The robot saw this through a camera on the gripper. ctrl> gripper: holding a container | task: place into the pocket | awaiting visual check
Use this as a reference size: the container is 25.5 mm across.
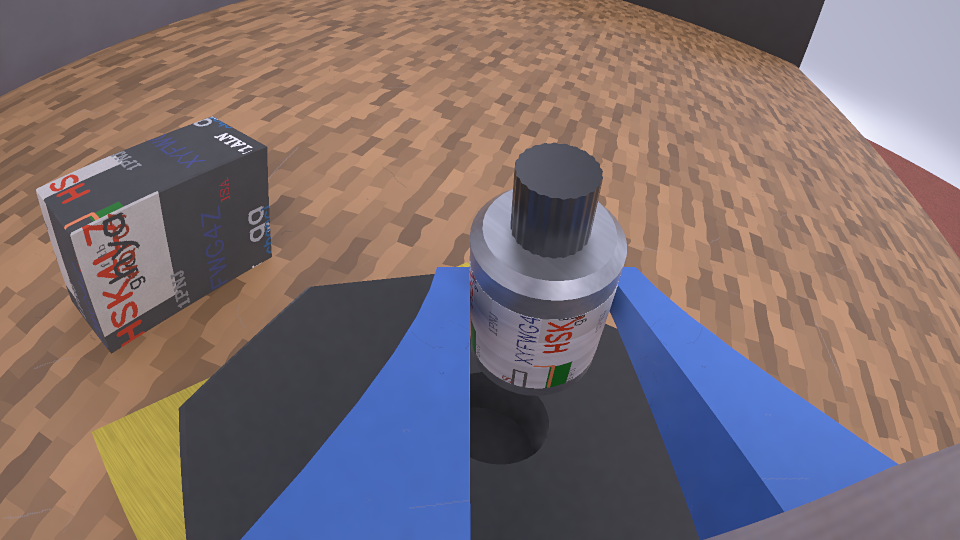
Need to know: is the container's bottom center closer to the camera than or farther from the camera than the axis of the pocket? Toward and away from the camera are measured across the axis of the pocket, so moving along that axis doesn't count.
farther
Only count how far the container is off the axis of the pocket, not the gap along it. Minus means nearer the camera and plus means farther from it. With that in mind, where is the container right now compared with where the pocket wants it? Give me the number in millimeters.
+1 mm
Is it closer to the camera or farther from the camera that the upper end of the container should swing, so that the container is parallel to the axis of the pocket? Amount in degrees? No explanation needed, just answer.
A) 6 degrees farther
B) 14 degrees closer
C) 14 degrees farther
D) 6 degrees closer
C
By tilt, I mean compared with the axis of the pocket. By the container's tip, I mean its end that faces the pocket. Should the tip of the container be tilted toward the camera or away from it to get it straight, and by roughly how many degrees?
Toward the camera, 14°
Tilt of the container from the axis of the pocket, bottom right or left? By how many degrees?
right, 6 degrees
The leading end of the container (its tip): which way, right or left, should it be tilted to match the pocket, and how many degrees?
Left, 6°
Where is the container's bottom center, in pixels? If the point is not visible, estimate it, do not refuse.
(532, 345)
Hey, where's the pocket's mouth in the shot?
(493, 415)
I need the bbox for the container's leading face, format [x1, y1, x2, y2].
[480, 303, 583, 391]
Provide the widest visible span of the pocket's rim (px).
114 px
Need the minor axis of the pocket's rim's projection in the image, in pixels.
89 px
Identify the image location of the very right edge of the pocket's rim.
(547, 434)
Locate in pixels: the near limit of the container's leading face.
(518, 389)
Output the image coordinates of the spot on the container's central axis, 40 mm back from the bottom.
(554, 201)
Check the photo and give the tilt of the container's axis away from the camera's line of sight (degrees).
33 degrees
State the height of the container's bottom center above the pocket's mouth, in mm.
25 mm
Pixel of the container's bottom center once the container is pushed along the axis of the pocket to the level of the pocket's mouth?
(506, 415)
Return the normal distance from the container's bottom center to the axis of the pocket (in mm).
3 mm
